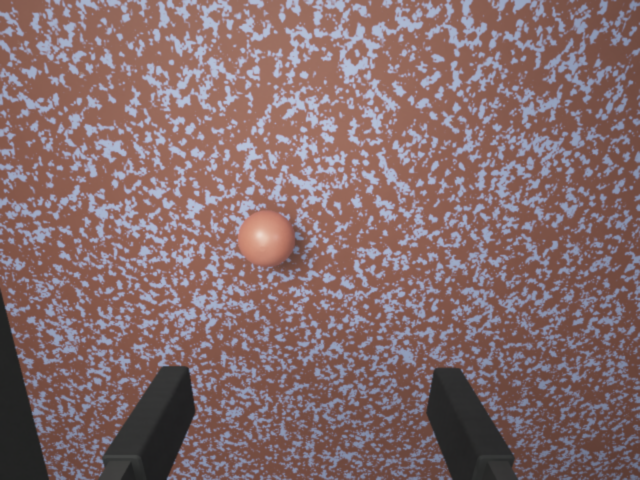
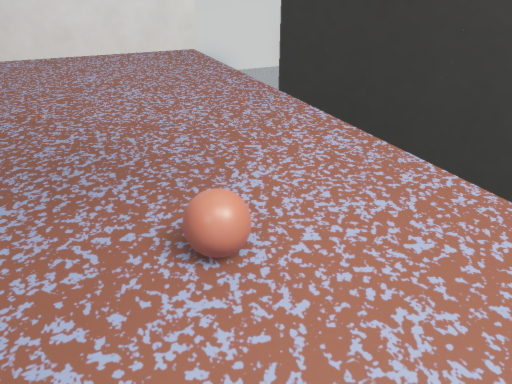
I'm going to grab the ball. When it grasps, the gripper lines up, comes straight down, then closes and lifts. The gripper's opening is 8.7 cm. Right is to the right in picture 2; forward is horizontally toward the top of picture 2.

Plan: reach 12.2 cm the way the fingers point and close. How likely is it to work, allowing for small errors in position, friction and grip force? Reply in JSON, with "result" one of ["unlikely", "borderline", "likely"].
{"result": "unlikely"}
